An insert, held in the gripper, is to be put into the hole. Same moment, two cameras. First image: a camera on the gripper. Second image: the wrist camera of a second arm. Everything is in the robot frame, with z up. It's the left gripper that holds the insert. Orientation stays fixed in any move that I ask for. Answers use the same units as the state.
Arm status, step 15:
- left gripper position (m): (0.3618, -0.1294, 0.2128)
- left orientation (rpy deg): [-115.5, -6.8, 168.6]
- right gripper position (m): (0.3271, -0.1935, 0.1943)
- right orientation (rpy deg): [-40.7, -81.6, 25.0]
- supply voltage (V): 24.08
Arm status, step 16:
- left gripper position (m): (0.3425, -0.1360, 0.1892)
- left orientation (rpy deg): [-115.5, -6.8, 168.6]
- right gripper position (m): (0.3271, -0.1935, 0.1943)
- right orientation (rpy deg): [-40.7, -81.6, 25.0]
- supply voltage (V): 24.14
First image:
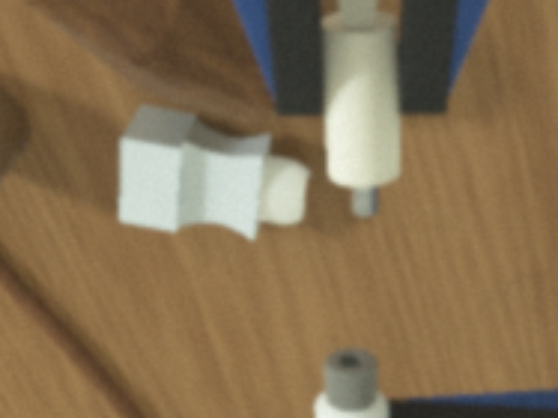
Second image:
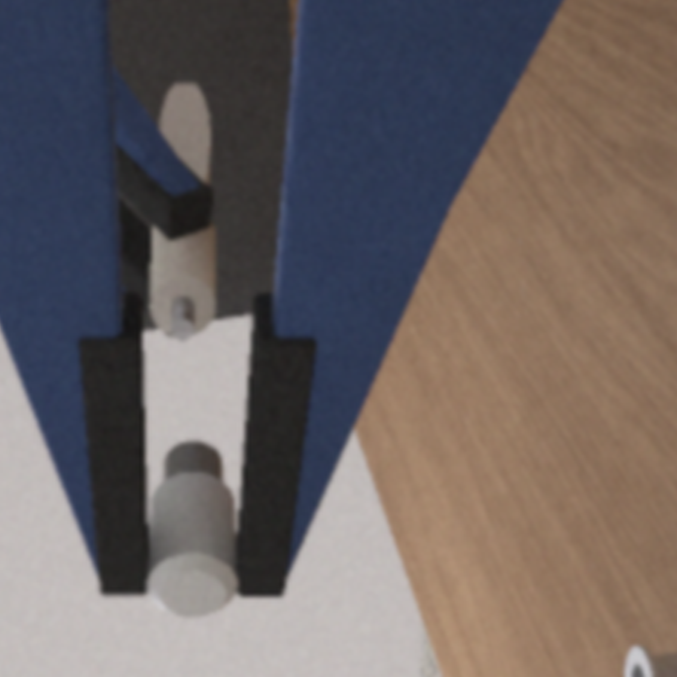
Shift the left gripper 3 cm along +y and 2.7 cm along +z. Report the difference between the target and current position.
(0.0000, 0.0300, 0.0270)
